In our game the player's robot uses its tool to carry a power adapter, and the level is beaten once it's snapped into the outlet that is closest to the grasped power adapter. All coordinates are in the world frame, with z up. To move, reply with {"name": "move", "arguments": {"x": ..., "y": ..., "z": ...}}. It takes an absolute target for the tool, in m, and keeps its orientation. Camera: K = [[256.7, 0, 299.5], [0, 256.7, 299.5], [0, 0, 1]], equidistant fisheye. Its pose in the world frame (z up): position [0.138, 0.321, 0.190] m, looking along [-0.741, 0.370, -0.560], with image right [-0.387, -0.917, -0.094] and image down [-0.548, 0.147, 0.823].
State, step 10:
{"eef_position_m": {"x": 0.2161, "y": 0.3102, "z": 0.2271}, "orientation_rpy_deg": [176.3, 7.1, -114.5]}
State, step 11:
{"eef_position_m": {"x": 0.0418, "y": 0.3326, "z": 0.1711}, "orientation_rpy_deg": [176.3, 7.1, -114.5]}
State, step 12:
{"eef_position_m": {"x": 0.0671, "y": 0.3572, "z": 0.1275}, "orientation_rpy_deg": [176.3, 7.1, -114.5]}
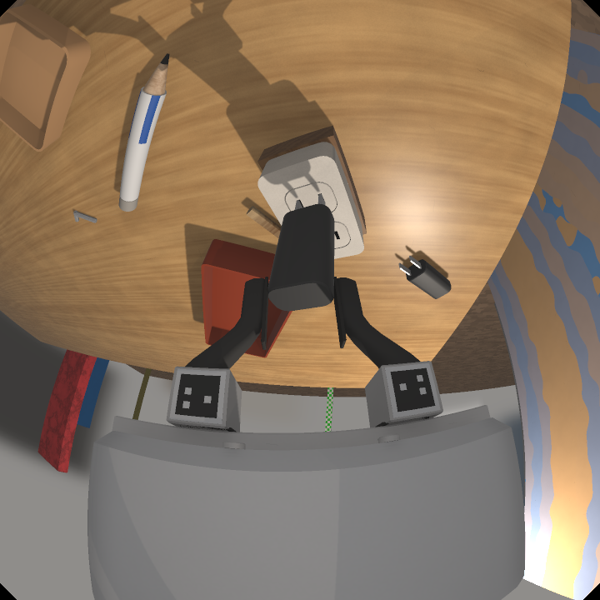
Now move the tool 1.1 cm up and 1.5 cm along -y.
{"name": "move", "arguments": {"x": 0.0671, "y": 0.3422, "z": 0.1385}}
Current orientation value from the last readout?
[176.3, 7.1, -114.5]
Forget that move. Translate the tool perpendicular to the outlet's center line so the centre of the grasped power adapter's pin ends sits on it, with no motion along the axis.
{"name": "move", "arguments": {"x": 0.0641, "y": 0.3587, "z": 0.1275}}
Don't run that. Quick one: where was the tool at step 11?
{"x": 0.0418, "y": 0.3326, "z": 0.1711}
